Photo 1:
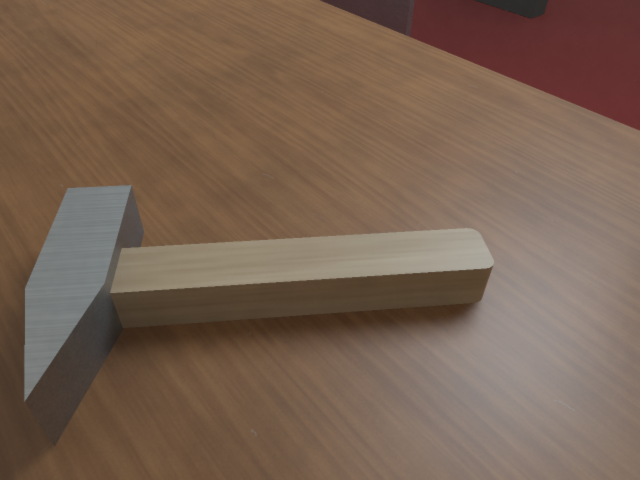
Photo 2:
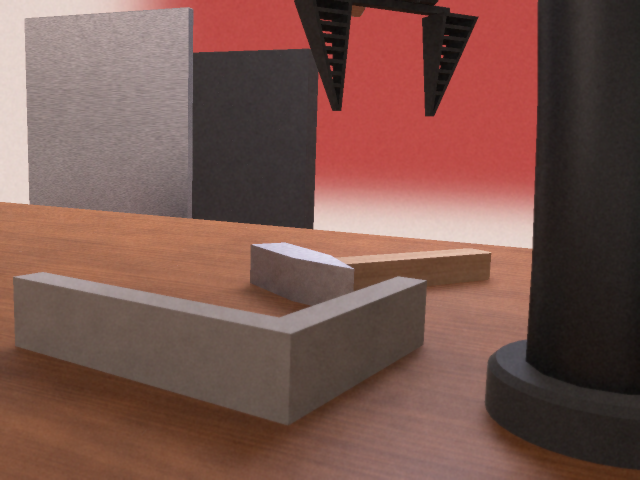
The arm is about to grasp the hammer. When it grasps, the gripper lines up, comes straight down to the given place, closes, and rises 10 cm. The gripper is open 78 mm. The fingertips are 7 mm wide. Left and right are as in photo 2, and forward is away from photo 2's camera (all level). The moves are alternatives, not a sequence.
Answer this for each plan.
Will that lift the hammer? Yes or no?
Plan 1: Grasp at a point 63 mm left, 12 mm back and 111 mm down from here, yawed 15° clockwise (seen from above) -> No
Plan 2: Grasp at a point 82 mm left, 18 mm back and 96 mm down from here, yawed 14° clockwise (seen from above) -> No
